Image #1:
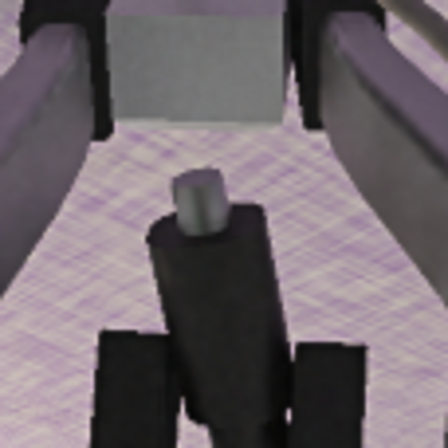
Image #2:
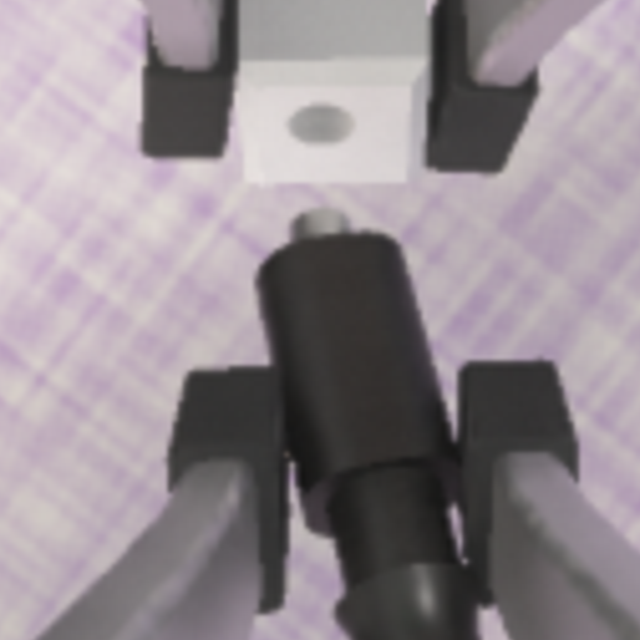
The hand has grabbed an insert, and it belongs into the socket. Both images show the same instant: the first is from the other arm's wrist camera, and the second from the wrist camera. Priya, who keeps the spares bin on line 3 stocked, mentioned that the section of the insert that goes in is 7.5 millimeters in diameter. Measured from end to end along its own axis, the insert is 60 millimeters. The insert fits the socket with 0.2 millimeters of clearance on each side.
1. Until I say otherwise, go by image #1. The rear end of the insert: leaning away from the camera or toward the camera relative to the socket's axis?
toward

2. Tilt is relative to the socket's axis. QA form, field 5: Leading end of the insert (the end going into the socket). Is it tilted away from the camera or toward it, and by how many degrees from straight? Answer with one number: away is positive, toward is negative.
6°

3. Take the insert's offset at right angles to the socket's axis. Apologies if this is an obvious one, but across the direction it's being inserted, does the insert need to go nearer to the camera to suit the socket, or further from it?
nearer

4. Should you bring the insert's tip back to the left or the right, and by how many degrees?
The right, 10°

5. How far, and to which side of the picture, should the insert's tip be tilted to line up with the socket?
10° to the right

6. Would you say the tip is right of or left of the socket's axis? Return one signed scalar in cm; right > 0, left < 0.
0.00

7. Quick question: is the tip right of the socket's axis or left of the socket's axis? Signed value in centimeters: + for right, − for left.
0.00

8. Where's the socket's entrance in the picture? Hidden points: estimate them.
[194, 108]

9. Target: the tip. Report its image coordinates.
[195, 177]

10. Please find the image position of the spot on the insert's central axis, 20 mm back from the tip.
[222, 305]

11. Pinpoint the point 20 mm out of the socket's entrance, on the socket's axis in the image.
[197, 240]

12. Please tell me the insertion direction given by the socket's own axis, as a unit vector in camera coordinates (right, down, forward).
[-0.03, -0.94, -0.34]

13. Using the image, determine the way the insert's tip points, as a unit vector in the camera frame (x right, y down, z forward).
[-0.19, -0.95, -0.24]

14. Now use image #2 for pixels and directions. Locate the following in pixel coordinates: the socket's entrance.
[321, 125]

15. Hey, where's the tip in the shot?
[318, 227]

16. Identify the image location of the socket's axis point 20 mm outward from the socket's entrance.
[322, 270]

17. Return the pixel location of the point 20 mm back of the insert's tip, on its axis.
[353, 370]

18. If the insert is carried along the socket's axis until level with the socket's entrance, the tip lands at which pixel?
[317, 143]

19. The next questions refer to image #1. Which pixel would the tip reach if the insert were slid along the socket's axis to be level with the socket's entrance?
[193, 97]

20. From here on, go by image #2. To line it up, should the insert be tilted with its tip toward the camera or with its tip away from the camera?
Tilt it 5° with its tip toward the camera.
